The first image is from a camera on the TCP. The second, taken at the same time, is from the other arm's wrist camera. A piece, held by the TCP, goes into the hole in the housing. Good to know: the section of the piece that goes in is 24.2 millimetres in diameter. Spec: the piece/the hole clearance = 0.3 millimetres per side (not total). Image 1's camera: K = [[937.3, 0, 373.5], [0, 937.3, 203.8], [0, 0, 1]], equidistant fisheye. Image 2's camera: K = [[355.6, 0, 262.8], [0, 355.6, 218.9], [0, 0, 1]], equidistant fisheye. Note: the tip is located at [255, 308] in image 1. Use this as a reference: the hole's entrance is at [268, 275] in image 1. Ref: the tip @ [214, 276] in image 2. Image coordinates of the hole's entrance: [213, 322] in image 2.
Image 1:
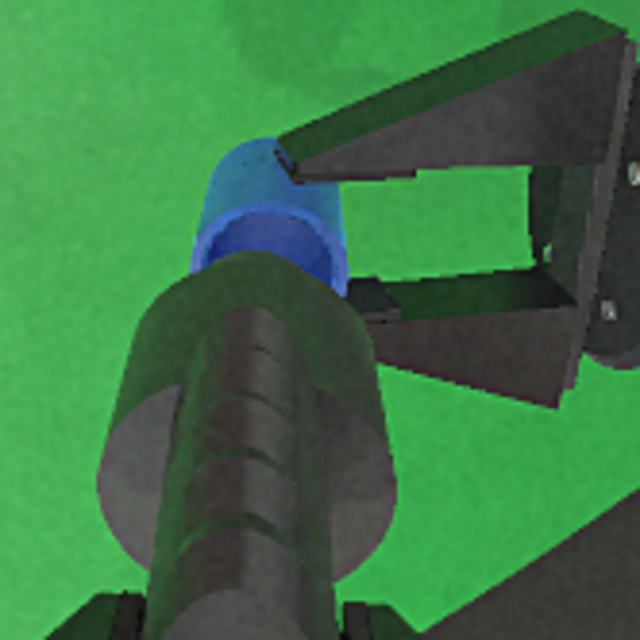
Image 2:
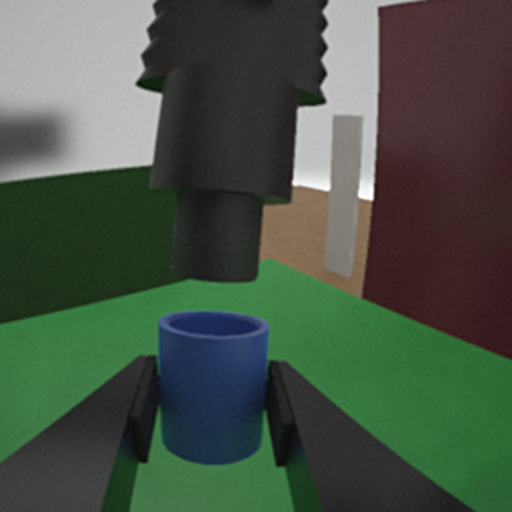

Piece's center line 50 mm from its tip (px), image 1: [247, 483]
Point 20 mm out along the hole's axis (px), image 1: [266, 328]
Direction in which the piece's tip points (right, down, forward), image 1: [-0.09, -0.37, 0.92]
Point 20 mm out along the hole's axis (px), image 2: [216, 250]
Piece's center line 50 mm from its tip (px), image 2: [229, 102]
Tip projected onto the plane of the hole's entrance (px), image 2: [212, 320]
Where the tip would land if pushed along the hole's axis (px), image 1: [257, 276]

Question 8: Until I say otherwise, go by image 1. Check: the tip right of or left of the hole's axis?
Left

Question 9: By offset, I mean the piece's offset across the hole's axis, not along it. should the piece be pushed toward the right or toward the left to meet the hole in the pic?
toward the right

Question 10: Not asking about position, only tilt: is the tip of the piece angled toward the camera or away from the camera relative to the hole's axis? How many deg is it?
Away, 1 deg
